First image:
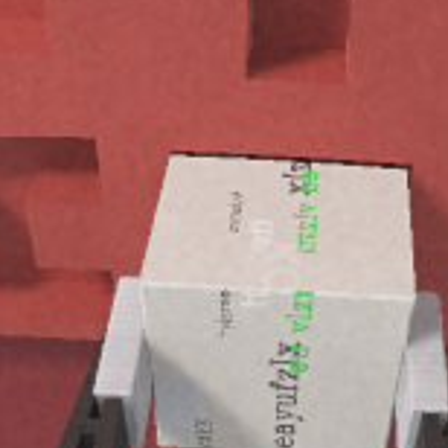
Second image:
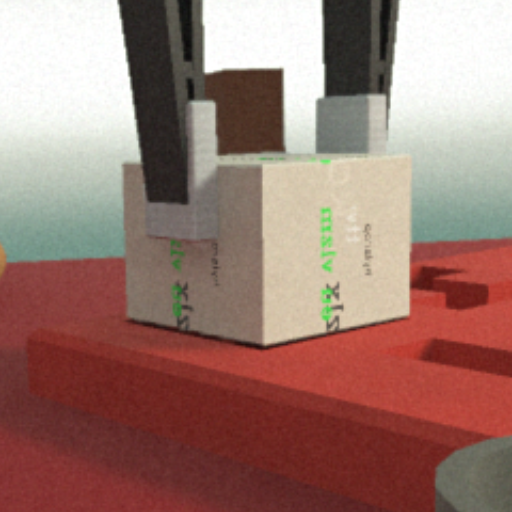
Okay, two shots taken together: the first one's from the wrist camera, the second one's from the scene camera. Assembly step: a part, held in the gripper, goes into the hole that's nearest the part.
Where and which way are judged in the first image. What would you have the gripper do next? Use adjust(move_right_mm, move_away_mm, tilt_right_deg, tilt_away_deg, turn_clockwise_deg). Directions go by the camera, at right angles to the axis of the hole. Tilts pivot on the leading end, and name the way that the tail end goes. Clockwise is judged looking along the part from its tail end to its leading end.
adjust(0.5, 0.0, 0, 0, 0)
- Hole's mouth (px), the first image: (286,247)
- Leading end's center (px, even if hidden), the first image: (284,248)
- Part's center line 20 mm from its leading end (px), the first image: (277,329)
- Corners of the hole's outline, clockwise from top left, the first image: (170,151), (412,164), (385,331), (180,319)
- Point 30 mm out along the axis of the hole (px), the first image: (278,374)
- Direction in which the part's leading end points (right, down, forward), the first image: [0.01, -0.76, 0.65]
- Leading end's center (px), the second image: (266,318)
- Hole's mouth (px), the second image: (264,319)
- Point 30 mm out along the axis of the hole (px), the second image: (262,165)
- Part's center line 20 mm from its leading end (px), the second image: (265,216)
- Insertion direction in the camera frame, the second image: [0.03, 0.98, 0.19]
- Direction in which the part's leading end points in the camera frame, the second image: [0.03, 0.98, 0.19]
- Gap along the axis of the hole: 0.3 mm
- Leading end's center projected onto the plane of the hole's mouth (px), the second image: (266,319)
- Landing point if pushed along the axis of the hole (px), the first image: (284,247)
